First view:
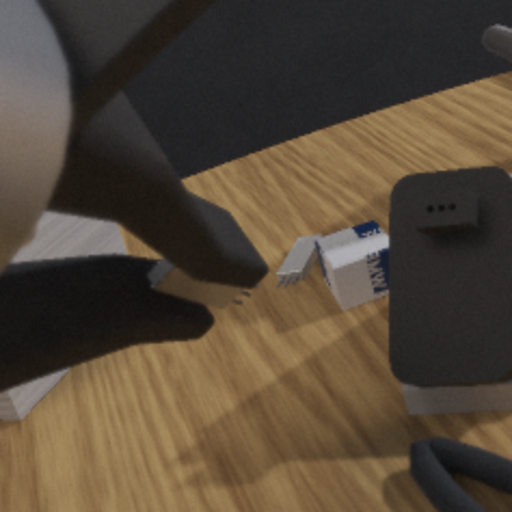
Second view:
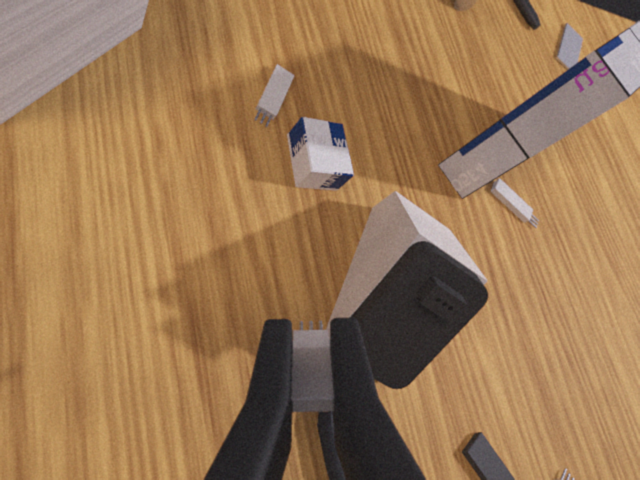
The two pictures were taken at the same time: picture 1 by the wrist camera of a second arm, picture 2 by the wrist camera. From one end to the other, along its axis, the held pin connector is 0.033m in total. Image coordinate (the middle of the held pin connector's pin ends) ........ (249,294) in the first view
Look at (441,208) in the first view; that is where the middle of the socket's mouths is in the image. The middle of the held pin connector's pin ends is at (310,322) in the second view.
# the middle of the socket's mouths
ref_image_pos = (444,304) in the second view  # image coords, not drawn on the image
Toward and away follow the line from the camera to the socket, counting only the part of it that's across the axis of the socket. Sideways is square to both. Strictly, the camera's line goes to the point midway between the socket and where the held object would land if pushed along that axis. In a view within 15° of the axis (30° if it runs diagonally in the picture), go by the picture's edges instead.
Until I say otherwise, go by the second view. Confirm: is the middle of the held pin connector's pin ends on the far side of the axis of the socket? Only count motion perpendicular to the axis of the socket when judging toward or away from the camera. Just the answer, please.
No

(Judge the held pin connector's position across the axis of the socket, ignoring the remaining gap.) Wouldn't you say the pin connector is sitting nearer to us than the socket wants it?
Yes

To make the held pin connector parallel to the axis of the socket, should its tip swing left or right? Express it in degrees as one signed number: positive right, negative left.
1

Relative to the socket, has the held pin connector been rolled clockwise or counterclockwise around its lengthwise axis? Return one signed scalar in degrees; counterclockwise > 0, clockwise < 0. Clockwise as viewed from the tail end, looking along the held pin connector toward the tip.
36

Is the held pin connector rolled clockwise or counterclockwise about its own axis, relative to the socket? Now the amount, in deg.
Counterclockwise, 36 deg

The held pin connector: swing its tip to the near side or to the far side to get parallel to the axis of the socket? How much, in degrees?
Near side, 1 deg

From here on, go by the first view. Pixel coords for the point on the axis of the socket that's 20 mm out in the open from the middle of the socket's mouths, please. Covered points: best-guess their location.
(411,185)

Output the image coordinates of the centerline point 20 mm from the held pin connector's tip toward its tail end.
(200,278)

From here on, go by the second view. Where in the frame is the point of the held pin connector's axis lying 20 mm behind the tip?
(311,367)

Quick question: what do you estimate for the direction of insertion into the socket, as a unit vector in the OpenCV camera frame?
[-0.03, -0.38, 0.92]

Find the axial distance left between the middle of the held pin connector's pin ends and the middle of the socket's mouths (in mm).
18.8 mm

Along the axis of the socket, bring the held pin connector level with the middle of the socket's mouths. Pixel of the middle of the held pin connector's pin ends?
(310,288)

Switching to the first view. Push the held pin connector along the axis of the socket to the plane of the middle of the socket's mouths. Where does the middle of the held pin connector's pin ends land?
(288,307)

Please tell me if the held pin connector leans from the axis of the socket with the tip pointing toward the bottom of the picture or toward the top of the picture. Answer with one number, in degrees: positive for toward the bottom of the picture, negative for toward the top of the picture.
1
